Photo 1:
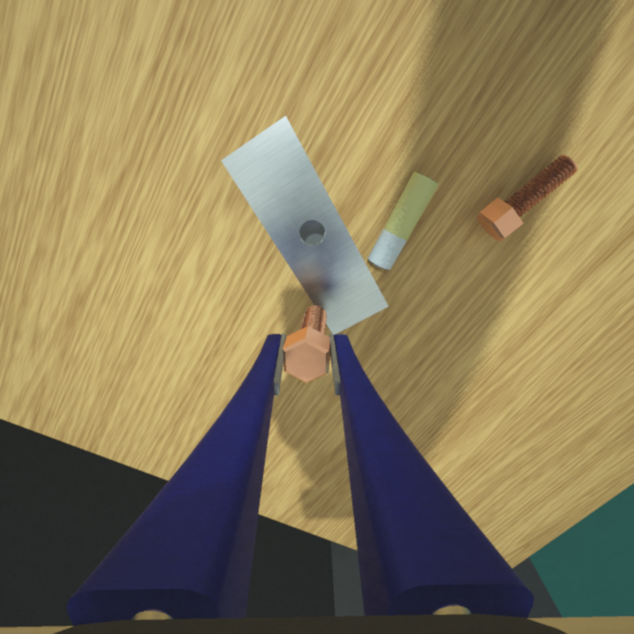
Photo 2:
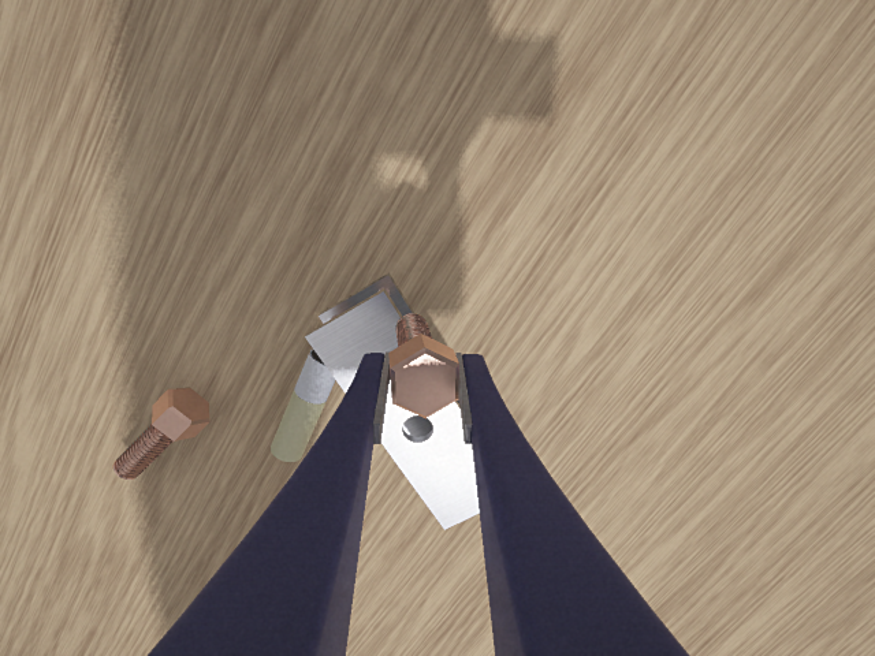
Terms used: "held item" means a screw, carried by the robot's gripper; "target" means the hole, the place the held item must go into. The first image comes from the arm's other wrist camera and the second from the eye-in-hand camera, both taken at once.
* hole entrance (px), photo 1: (312, 233)
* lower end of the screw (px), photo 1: (315, 315)
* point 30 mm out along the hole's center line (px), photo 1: (312, 248)
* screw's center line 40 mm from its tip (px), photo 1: (307, 354)
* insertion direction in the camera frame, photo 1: [-0.02, -0.42, 0.91]
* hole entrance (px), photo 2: (417, 429)
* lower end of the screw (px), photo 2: (411, 328)
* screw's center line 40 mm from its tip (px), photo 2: (423, 376)
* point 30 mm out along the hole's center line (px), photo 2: (416, 476)
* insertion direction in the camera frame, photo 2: [-0.02, -0.34, 0.94]
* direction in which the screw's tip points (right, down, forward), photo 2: [-0.13, -0.34, 0.93]
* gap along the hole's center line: 2.0 mm
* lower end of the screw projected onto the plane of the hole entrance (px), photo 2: (412, 326)
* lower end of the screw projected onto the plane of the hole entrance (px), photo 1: (315, 313)
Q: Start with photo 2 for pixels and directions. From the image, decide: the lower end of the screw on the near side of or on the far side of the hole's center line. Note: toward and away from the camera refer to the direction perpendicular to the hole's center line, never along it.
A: near side
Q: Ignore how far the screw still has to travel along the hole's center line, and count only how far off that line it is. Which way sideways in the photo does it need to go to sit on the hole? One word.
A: right
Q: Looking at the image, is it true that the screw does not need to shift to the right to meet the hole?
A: No
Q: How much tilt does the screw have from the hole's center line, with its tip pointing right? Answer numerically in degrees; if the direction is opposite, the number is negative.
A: -6
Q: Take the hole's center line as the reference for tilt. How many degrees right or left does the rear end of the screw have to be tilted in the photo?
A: 6° left.
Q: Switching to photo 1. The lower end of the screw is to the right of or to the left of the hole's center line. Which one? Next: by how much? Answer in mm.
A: right, 0.1 mm
